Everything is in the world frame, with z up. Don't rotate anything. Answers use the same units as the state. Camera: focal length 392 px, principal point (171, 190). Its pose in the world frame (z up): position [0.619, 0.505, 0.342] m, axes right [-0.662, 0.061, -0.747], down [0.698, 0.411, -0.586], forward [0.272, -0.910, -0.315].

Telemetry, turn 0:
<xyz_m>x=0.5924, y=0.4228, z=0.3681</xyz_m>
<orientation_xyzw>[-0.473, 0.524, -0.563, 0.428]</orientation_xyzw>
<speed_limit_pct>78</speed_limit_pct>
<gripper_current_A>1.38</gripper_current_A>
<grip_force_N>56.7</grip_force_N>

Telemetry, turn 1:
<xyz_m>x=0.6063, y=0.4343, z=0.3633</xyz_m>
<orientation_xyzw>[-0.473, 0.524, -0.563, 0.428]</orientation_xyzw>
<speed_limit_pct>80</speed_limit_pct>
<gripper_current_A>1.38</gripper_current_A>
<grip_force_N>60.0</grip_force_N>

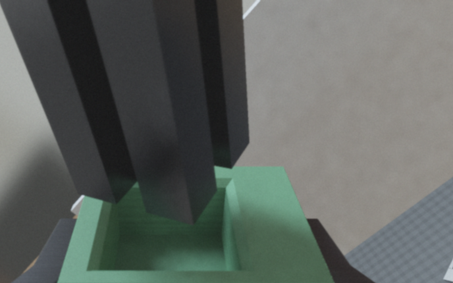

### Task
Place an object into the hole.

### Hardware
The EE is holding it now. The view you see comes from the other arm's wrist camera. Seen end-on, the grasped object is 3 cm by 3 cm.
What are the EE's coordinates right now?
x=0.6063, y=0.4343, z=0.3633
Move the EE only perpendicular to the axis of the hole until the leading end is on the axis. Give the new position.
x=0.6061, y=0.4367, z=0.3624
